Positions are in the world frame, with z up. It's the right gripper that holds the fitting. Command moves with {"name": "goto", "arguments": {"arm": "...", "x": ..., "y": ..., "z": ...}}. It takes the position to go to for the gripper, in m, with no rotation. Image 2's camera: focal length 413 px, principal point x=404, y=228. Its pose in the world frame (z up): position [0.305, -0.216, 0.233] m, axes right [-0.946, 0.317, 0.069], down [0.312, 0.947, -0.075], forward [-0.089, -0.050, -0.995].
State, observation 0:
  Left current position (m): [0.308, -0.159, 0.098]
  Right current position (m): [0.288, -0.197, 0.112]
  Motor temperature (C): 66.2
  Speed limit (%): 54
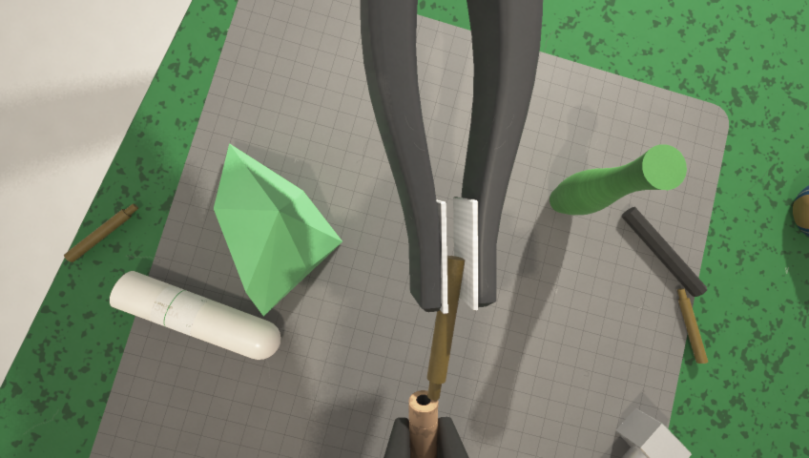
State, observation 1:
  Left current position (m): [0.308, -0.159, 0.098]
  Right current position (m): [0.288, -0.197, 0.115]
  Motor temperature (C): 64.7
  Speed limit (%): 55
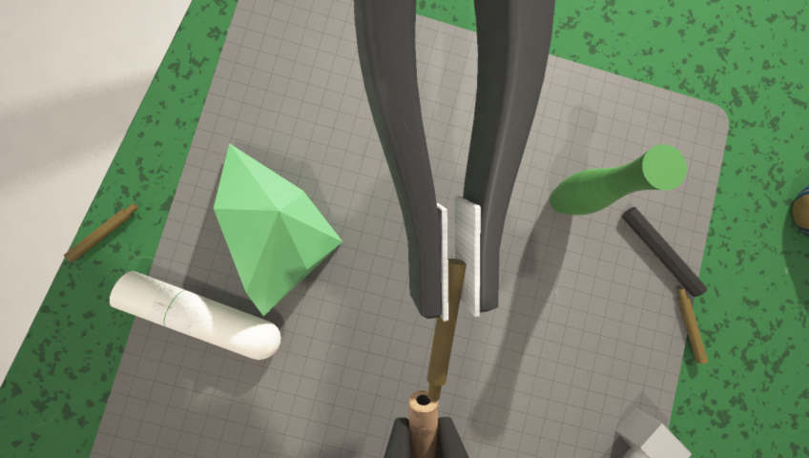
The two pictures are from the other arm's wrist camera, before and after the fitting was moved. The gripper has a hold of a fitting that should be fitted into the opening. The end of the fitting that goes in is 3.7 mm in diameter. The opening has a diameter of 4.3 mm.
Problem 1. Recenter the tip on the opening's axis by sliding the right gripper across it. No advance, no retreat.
{"name": "goto", "arguments": {"arm": "right", "x": 0.291, "y": -0.198, "z": 0.115}}
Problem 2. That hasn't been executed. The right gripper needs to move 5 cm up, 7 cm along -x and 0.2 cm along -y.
{"name": "goto", "arguments": {"arm": "right", "x": 0.218, "y": -0.199, "z": 0.165}}
